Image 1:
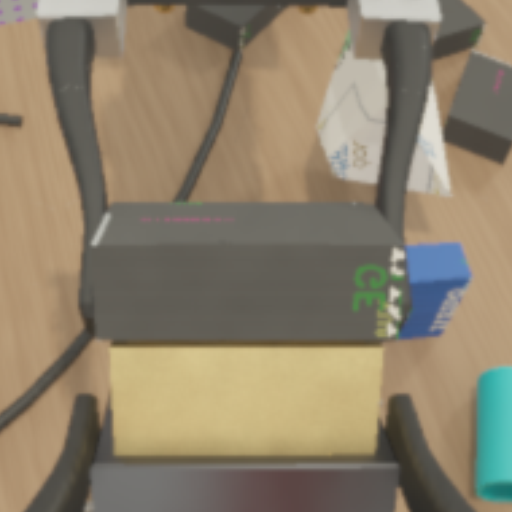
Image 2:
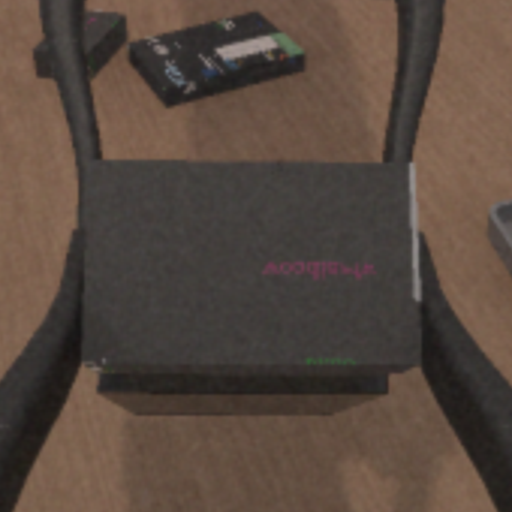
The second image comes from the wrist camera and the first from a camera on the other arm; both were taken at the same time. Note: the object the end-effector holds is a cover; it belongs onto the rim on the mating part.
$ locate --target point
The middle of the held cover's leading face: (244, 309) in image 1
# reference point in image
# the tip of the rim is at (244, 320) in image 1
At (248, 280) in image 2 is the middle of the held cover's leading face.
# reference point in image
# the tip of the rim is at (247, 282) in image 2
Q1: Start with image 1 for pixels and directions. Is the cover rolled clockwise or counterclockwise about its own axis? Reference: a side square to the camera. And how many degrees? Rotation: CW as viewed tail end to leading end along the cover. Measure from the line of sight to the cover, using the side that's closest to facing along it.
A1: Counterclockwise, 2 deg
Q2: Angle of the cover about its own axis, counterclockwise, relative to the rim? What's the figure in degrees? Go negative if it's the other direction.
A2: 0
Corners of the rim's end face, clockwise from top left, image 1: (123, 297), (359, 297), (383, 347), (109, 347)
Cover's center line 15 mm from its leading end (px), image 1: (245, 228)
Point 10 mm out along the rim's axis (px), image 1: (245, 266)
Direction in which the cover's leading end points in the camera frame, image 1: [0.00, 0.93, 0.38]
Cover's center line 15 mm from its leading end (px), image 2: (252, 262)
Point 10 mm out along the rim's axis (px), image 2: (250, 270)
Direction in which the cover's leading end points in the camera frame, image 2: [0.00, 0.24, 0.97]
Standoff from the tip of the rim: 2 mm
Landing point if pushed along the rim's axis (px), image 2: (247, 282)
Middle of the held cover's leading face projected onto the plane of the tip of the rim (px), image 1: (244, 319)
